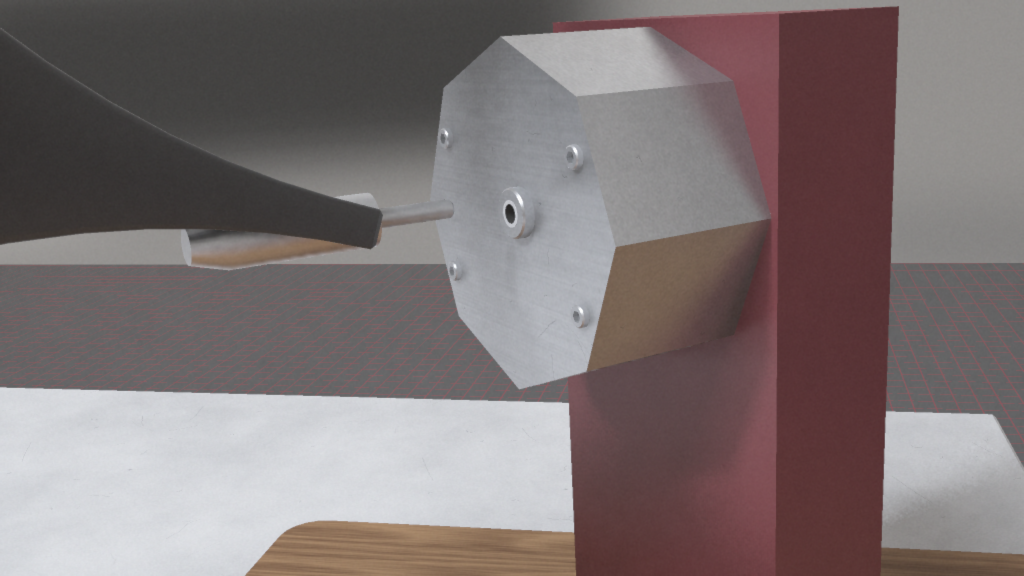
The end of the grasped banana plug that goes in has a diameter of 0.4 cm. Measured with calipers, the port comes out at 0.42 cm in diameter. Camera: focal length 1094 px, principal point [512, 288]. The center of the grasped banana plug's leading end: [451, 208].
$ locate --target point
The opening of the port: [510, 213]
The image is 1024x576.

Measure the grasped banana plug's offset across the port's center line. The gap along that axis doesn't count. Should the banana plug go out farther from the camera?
No
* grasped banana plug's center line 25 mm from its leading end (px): [337, 224]
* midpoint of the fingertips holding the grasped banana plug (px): [361, 225]
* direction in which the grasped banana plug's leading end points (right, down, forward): [0.86, -0.17, 0.48]
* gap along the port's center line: 11.5 mm
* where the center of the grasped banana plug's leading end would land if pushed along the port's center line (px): [499, 200]
